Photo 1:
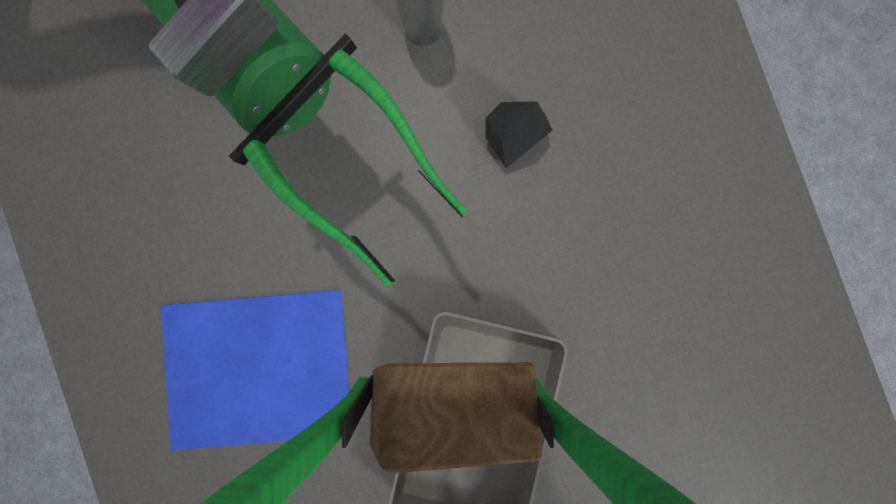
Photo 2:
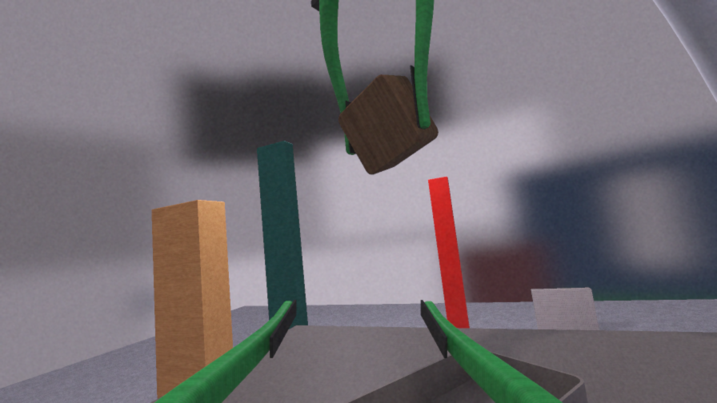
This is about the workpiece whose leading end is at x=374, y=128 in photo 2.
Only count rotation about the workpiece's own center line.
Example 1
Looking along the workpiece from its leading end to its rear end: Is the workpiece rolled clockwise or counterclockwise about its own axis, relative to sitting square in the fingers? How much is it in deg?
15° counterclockwise

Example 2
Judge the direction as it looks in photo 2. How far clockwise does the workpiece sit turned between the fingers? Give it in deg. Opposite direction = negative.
-15

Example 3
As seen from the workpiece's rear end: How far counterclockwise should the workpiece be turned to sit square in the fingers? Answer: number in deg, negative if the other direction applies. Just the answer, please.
15
